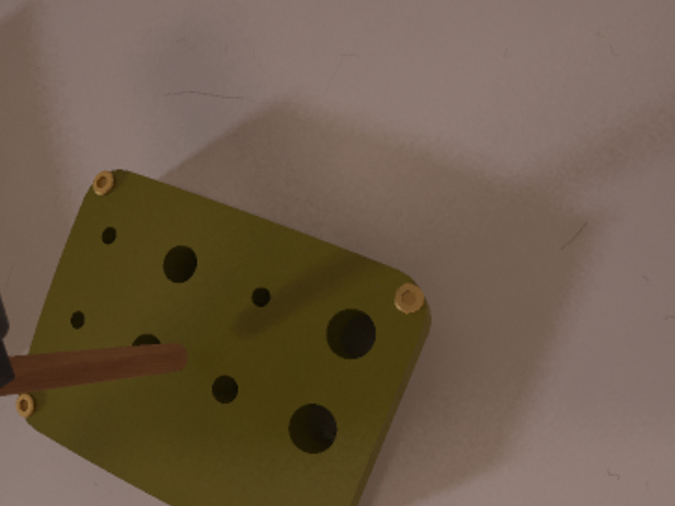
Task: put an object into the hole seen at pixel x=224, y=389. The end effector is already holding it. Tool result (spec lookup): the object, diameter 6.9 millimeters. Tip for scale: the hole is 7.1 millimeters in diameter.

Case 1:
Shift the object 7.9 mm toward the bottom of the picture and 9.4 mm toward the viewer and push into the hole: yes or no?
No. Swing the object's back end 5° toward the top of the picture and 13° toward the viewer, pivoting on its tip. Then make that move, and slide it straight in.
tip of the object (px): (176, 357)
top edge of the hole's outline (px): (224, 375)
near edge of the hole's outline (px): (238, 389)
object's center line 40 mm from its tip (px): (48, 371)
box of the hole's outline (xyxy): [211, 375, 238, 403]
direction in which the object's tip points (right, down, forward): [0.29, -0.11, 0.95]
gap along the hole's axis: 8.2 mm
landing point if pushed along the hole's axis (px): (190, 357)
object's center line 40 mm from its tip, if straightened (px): (82, 352)
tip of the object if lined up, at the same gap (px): (211, 390)
